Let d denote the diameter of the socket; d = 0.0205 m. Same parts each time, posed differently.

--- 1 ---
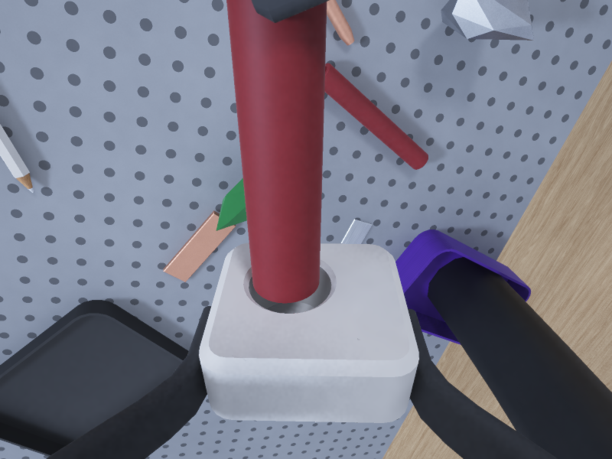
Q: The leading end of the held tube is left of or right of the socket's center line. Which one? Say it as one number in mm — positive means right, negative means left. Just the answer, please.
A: -1.0
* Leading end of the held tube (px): (286, 279)

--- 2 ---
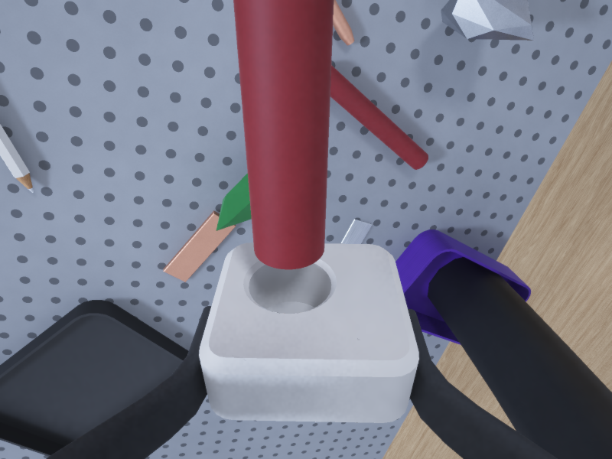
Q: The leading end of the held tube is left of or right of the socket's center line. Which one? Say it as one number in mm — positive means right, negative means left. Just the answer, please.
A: 0.0
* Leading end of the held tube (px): (289, 247)

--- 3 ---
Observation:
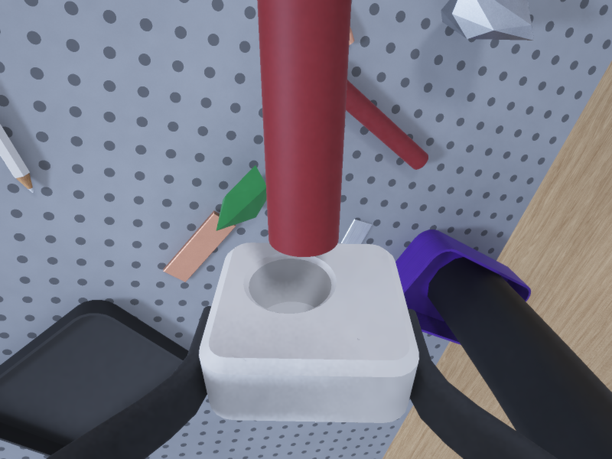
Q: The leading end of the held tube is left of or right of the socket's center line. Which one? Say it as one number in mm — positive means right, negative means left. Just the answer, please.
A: 3.4
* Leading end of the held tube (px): (303, 237)

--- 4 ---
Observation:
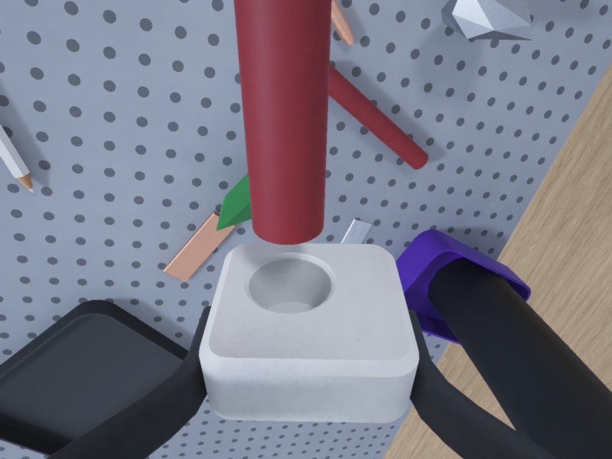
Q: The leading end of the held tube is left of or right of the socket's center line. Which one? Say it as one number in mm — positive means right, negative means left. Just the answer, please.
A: -0.1
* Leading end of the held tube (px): (288, 224)

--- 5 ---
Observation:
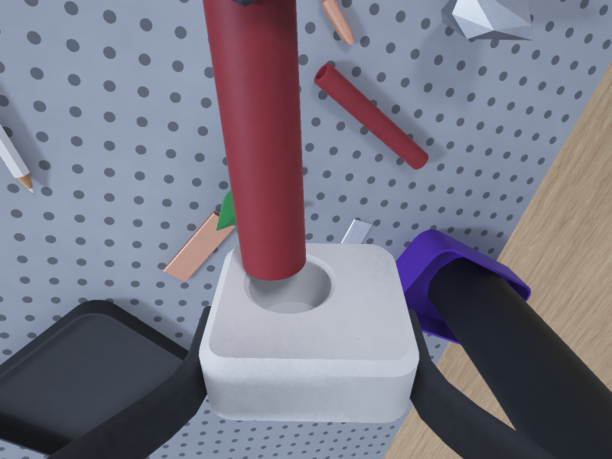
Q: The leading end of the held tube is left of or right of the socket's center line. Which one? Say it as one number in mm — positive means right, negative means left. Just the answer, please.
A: -3.8
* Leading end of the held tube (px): (274, 259)

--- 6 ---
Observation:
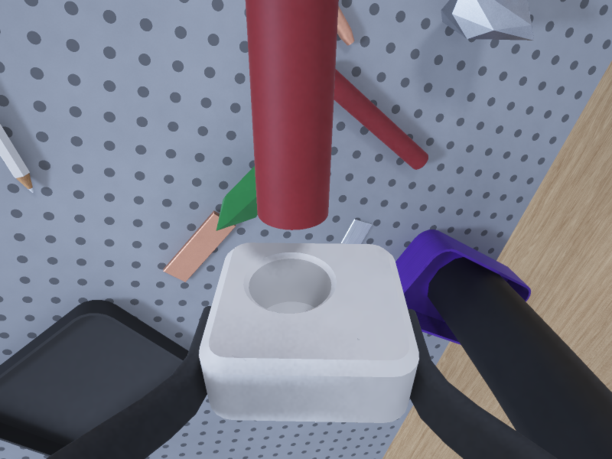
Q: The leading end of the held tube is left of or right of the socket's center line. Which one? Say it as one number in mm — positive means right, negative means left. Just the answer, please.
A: 1.0
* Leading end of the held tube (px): (293, 211)

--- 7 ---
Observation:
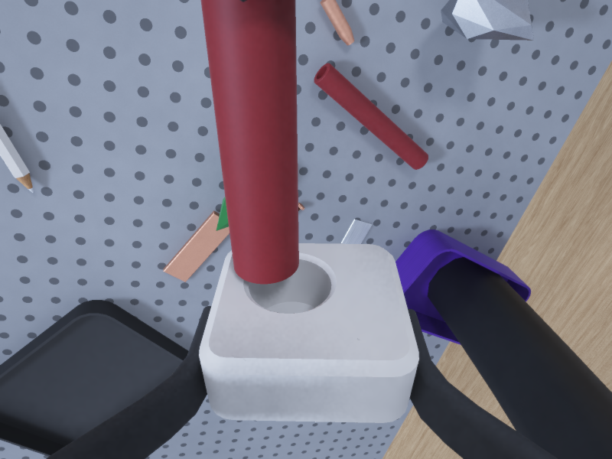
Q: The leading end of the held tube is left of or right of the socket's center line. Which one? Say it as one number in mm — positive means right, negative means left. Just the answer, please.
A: -5.7
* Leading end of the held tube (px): (266, 263)

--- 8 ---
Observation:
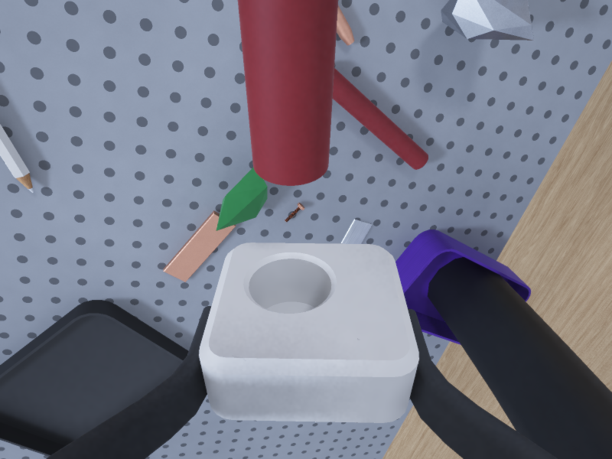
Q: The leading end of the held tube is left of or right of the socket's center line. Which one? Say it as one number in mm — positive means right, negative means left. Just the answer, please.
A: 0.7
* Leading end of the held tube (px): (290, 162)
